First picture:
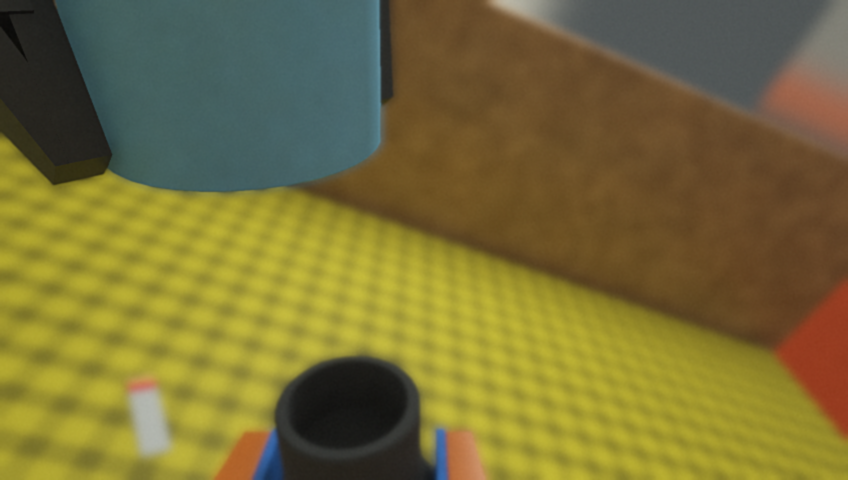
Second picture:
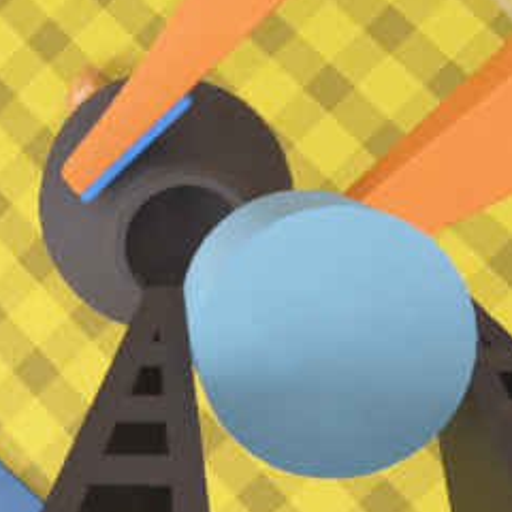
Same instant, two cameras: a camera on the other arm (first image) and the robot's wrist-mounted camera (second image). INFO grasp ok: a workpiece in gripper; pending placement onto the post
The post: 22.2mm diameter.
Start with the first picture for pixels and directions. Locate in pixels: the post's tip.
(348, 400)
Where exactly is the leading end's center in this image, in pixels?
(250, 141)
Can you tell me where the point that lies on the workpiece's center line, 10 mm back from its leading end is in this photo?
(236, 37)
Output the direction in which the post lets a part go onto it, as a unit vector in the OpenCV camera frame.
[0.00, 0.89, 0.46]
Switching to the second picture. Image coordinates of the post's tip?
(186, 246)
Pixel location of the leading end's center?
(301, 309)
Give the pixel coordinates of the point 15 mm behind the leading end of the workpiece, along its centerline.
(328, 337)
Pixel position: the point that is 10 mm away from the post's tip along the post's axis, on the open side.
(192, 258)
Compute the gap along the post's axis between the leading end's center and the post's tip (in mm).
42 mm
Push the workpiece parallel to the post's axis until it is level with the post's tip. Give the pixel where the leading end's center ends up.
(249, 244)
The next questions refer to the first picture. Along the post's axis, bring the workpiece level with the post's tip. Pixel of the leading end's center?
(297, 436)
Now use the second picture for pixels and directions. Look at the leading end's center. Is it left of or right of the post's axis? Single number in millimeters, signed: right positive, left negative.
+9
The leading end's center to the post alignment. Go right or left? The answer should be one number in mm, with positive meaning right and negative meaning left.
-9
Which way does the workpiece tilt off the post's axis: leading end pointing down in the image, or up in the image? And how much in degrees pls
Down, 2.1 deg
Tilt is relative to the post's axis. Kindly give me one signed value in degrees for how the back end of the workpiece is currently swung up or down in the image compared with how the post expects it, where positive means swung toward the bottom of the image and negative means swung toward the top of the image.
-2.1°
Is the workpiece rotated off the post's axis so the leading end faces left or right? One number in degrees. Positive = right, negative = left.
0.0
